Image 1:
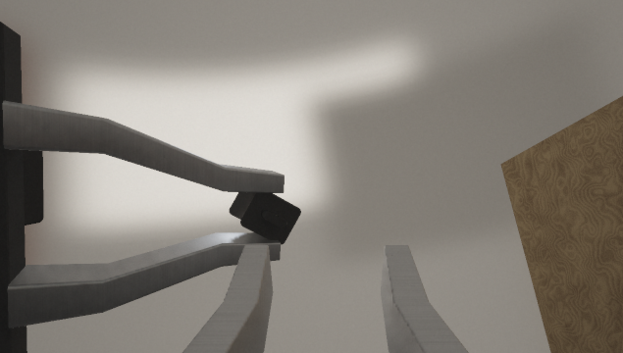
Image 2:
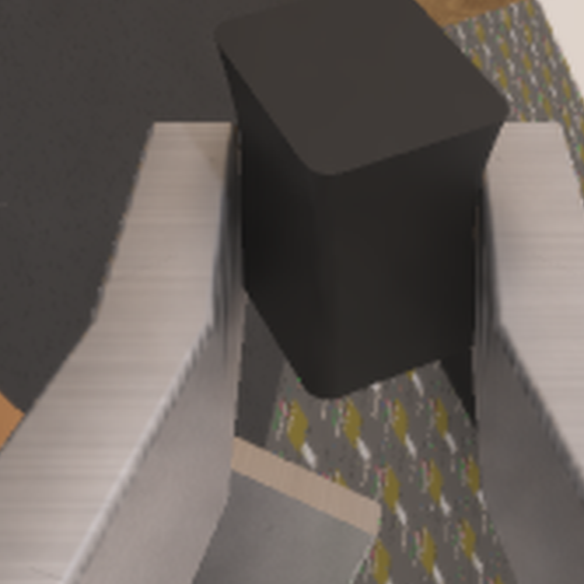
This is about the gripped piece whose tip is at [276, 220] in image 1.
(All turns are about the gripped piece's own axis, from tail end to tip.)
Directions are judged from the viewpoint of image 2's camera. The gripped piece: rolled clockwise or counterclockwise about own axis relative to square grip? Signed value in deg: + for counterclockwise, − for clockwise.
+27
